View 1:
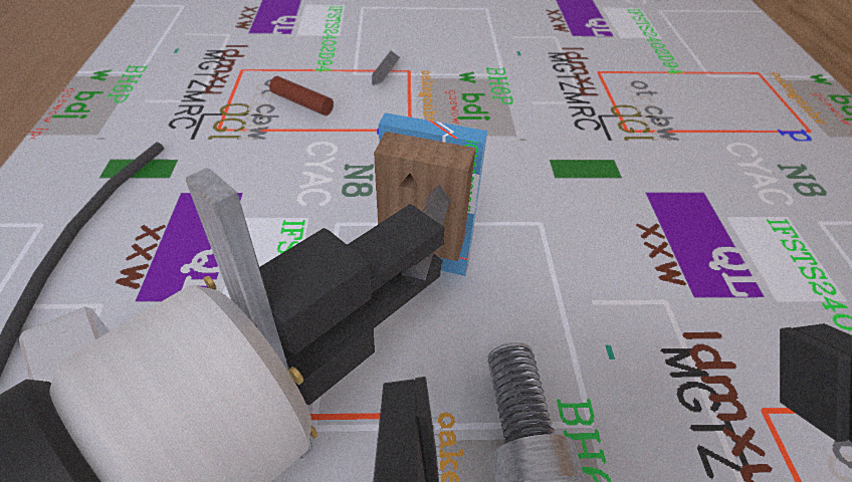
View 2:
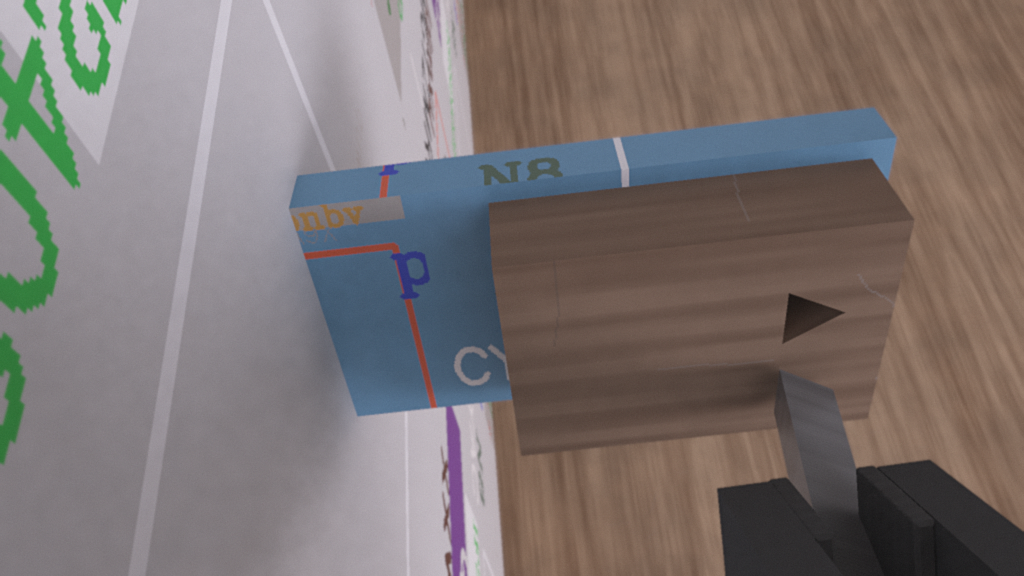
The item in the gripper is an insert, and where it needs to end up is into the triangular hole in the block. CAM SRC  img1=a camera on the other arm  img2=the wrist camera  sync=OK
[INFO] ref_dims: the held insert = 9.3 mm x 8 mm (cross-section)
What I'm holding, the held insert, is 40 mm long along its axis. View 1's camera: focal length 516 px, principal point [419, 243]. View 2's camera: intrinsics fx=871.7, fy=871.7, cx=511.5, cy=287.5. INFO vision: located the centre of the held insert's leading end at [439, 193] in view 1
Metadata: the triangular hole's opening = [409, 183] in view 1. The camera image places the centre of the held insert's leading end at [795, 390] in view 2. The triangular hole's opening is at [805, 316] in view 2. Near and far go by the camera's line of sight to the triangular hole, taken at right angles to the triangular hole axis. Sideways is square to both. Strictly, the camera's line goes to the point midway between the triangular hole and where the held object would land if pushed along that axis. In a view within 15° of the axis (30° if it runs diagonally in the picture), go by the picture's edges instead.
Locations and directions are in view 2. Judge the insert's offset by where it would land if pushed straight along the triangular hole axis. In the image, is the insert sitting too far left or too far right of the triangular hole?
Left

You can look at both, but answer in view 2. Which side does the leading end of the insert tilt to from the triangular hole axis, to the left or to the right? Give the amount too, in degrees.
right, 5.9°

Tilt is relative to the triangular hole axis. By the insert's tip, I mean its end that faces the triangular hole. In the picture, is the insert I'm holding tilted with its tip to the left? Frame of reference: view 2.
No

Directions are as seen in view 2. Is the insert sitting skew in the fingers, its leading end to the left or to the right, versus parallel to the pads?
right

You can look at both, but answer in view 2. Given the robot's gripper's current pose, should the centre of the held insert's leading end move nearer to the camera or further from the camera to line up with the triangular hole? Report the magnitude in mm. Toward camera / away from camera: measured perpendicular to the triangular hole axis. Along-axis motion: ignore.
nearer, 11.8 mm
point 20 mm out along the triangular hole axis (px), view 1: [395, 216]
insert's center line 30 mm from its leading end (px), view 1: [419, 252]
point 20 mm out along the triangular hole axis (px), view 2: [856, 427]
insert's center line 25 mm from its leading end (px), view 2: [832, 538]
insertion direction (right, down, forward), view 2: [-0.05, -0.64, 0.77]
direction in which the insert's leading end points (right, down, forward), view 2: [0.06, -0.65, 0.75]
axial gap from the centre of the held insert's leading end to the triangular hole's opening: 1.8 mm
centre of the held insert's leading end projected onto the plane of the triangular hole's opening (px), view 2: [791, 381]
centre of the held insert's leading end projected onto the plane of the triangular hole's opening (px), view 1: [440, 190]

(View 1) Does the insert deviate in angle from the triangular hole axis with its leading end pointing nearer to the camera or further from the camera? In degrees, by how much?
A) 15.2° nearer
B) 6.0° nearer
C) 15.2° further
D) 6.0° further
B
